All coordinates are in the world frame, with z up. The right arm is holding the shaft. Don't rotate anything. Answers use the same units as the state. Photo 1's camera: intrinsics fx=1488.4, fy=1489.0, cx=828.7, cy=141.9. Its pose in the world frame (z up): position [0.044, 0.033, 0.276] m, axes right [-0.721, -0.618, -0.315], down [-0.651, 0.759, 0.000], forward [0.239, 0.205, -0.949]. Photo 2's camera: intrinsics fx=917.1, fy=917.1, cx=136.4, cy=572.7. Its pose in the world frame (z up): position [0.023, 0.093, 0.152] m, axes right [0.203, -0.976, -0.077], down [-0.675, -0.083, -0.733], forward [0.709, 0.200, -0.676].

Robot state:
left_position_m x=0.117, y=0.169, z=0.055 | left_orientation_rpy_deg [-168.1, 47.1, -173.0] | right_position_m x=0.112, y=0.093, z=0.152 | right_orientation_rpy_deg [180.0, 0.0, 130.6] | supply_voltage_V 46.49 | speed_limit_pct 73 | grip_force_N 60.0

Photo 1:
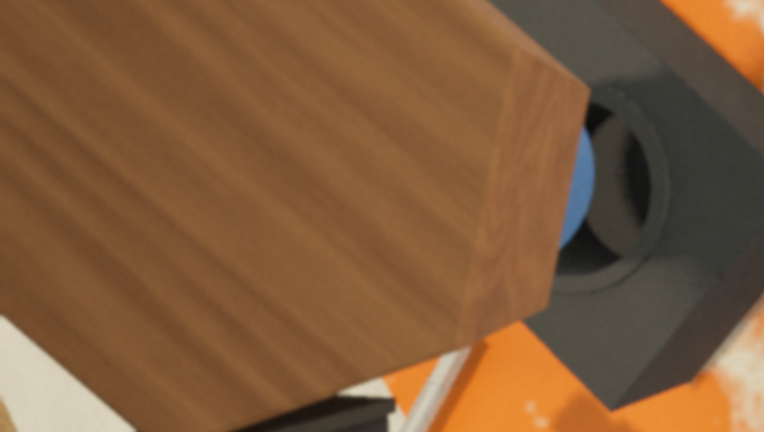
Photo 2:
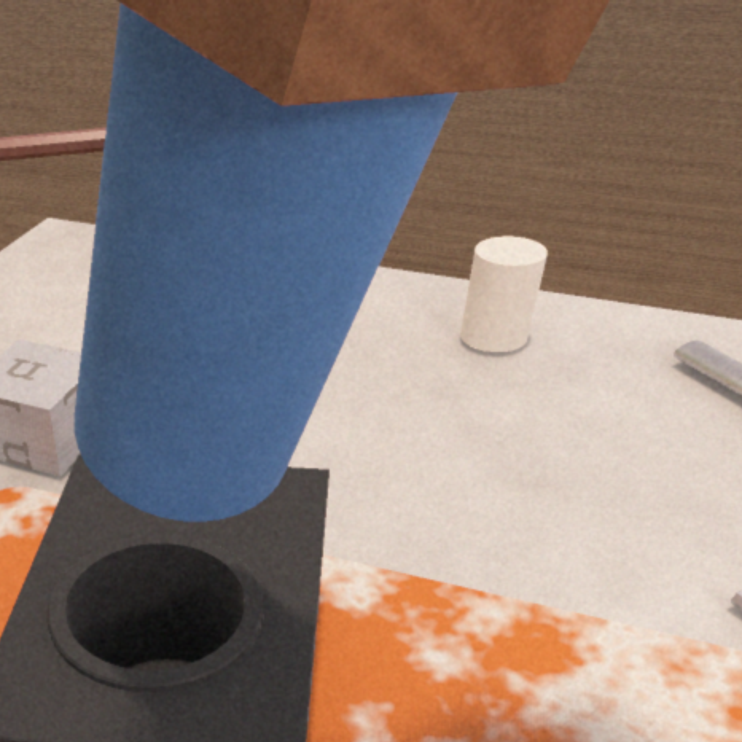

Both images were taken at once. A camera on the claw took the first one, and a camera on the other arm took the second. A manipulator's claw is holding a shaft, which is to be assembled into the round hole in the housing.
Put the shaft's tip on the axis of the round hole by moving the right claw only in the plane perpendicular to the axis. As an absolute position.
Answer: x=0.115, y=0.100, z=0.152
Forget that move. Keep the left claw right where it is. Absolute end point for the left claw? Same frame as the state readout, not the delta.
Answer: x=0.117, y=0.169, z=0.055
